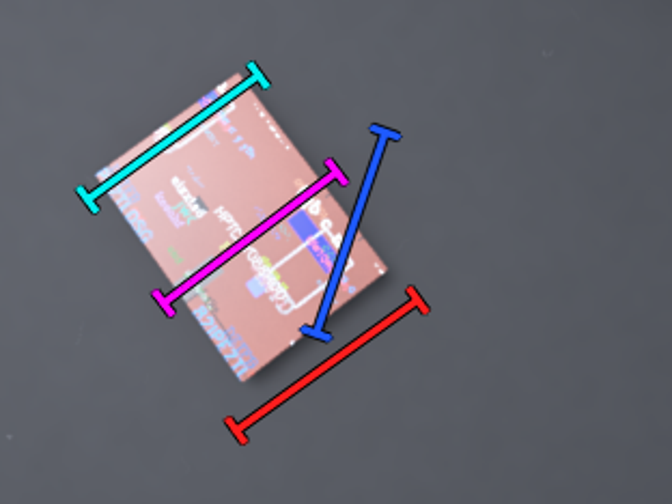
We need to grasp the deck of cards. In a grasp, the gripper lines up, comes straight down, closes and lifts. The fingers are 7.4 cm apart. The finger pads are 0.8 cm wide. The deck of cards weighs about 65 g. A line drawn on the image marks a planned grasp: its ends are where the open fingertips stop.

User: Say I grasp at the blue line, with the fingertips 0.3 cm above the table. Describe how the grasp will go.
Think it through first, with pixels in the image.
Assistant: Open fingertips: (316, 333) and (385, 132)
Way in: a finger hits the deck of cards at (305, 331).
Answer: A finger hits the deck of cards on the way in.
